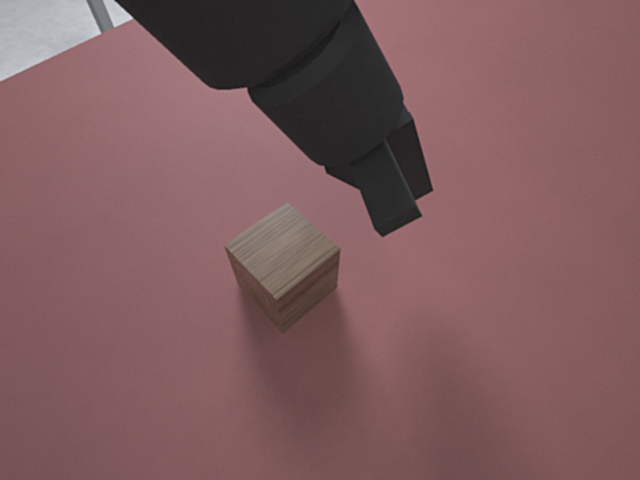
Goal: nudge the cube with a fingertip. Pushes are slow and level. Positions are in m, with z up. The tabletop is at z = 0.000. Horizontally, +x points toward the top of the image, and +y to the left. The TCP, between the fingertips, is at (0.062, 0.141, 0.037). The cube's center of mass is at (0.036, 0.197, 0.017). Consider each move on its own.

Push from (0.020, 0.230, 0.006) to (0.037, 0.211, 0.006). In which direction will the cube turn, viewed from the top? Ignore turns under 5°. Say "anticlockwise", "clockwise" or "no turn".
clockwise

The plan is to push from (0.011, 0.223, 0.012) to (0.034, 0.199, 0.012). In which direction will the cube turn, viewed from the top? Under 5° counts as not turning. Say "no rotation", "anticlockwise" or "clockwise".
no rotation

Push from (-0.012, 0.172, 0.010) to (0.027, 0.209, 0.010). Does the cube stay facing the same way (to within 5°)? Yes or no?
No

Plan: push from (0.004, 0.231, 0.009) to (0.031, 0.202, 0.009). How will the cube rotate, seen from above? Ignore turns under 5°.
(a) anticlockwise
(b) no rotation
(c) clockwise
b

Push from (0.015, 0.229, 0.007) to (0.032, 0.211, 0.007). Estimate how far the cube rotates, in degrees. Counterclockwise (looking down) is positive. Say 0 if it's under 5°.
-14

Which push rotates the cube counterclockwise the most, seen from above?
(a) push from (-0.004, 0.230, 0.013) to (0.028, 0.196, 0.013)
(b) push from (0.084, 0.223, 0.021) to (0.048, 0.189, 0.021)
(a)
